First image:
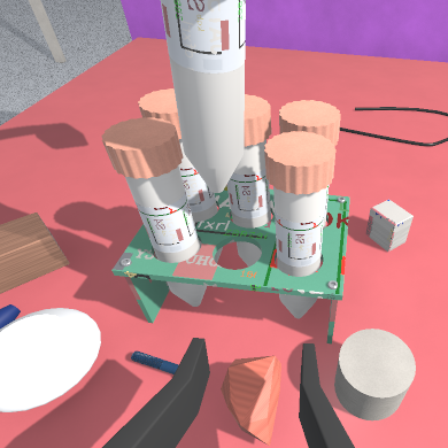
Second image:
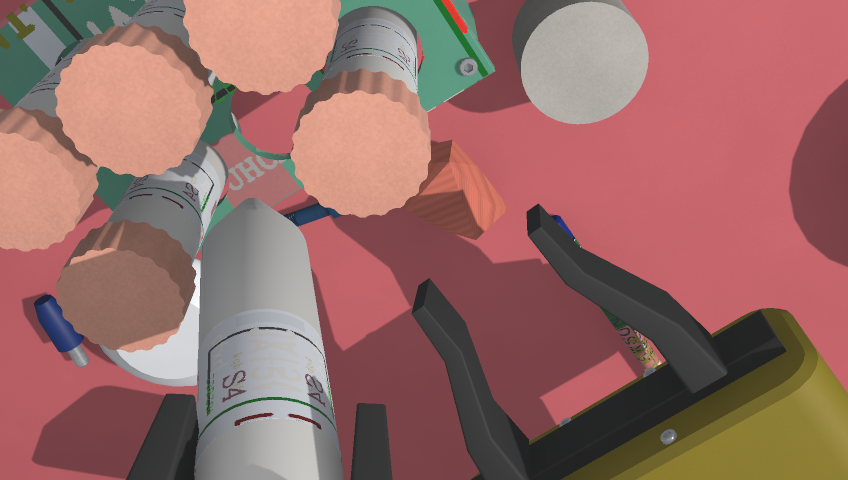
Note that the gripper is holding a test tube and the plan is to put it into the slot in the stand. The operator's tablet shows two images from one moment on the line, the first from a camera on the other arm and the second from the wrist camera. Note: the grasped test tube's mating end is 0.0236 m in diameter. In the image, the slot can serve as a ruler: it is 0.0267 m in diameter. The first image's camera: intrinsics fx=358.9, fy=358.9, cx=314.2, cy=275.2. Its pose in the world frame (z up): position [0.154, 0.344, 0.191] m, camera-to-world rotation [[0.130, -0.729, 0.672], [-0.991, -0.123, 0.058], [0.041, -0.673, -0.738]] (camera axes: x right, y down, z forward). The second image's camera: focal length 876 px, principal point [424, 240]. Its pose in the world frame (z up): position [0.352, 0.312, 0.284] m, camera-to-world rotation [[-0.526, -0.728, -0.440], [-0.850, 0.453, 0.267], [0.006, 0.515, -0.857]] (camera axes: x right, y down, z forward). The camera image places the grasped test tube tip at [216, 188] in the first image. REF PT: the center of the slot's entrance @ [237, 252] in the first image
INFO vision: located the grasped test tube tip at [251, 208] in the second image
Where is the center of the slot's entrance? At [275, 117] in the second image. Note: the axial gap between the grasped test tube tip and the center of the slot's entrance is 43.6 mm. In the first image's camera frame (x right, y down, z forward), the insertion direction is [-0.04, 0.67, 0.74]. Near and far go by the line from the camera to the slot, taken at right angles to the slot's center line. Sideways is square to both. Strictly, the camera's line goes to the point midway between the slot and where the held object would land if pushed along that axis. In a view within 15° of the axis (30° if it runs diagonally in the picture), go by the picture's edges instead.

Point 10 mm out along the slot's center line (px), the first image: [235, 238]
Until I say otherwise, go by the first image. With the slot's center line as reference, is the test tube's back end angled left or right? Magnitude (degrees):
Right, 5.1°
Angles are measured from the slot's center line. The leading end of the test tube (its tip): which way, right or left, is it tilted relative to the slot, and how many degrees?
Left, 5.1°
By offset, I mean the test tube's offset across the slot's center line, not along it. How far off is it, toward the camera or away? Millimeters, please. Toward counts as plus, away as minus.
+3 mm
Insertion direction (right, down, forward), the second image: [-0.01, -0.51, 0.86]
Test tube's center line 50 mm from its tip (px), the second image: [260, 334]
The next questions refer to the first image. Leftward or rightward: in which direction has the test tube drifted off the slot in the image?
Leftward
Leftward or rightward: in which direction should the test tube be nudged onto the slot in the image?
Rightward
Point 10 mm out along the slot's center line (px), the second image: [270, 132]
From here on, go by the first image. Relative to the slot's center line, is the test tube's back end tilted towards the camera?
Yes
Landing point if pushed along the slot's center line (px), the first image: [229, 257]
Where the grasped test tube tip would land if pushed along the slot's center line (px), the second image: [276, 134]
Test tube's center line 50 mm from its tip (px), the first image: [209, 77]
